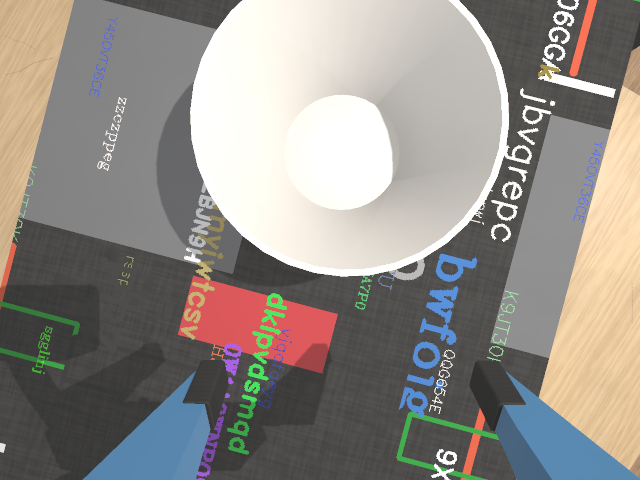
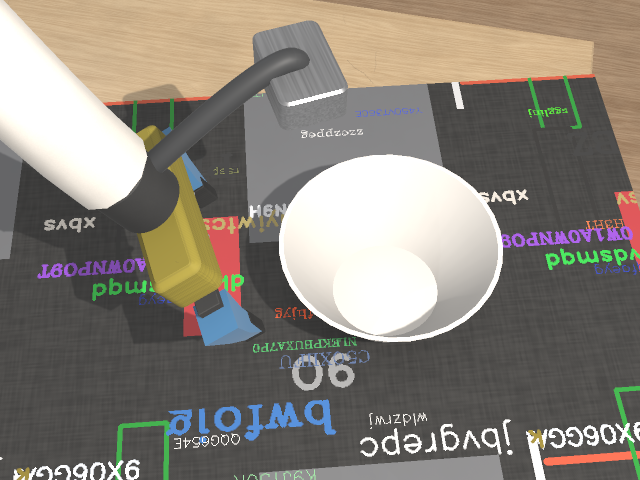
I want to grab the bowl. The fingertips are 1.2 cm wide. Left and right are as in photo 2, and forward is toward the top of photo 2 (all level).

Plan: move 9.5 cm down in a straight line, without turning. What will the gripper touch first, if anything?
Nothing
